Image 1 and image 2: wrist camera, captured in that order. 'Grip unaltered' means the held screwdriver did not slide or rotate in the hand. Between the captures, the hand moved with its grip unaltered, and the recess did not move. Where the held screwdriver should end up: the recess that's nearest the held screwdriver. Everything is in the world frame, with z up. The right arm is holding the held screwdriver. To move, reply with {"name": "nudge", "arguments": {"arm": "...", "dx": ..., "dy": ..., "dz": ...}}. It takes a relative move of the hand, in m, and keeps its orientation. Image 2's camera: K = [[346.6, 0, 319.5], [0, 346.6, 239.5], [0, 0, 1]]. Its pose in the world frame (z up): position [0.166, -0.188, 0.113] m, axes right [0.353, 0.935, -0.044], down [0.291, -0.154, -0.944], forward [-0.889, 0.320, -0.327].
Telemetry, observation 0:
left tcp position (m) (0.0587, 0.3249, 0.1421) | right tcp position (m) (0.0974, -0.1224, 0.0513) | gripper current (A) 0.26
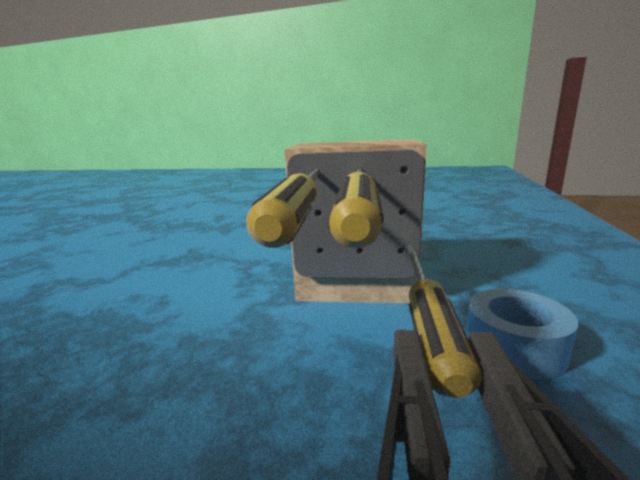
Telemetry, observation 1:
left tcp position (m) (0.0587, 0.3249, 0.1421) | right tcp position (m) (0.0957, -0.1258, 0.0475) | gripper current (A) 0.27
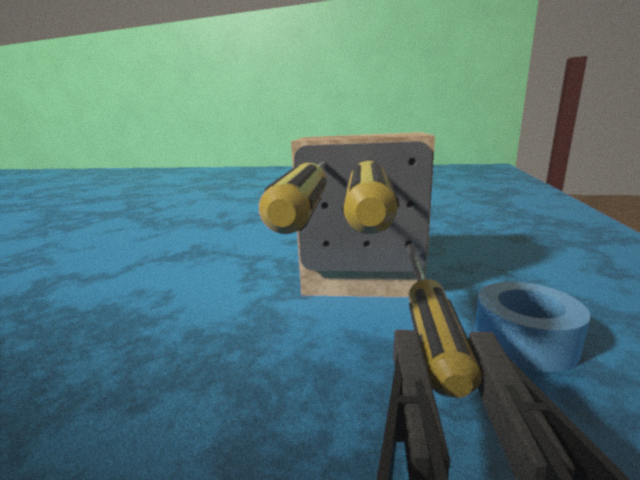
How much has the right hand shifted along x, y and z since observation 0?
(-0.0017, -0.0034, -0.0038)

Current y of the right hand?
-0.1258 m

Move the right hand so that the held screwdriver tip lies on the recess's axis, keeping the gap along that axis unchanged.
{"name": "nudge", "arguments": {"arm": "right", "dx": 0.0000, "dy": -0.0001, "dz": -0.0002}}
